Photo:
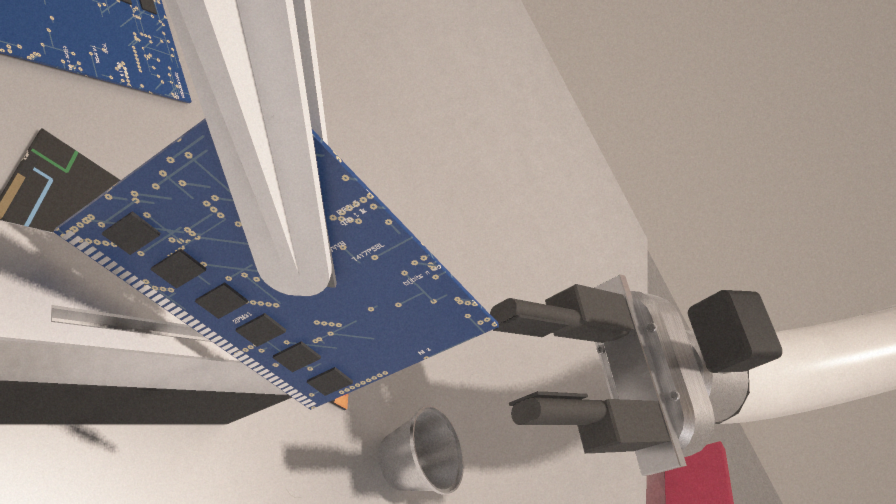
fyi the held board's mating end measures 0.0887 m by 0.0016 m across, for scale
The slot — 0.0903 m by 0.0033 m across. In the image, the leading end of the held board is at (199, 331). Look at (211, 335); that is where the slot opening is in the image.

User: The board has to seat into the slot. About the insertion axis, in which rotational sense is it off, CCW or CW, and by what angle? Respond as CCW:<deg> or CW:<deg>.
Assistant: CW:27

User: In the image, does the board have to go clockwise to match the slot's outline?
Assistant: No.

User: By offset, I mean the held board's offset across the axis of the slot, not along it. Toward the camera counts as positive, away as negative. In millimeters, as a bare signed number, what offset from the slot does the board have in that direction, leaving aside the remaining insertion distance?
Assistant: 9.3

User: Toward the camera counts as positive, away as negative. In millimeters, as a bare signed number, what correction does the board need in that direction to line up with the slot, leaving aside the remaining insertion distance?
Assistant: -9.3

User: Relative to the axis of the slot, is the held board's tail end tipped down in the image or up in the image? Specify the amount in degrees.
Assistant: up, 1 deg

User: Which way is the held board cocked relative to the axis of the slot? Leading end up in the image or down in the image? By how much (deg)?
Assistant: down, 1 deg

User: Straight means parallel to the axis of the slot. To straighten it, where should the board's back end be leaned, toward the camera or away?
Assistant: It should be leaned toward the camera.

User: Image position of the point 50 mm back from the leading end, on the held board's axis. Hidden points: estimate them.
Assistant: (337, 255)

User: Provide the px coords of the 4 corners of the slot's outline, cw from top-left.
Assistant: (56, 307), (316, 345), (318, 353), (56, 320)

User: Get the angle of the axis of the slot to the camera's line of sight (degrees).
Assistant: 44 deg

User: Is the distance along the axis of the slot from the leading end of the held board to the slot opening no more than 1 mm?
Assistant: no

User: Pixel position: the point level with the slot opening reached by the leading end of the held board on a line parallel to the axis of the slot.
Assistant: (184, 338)
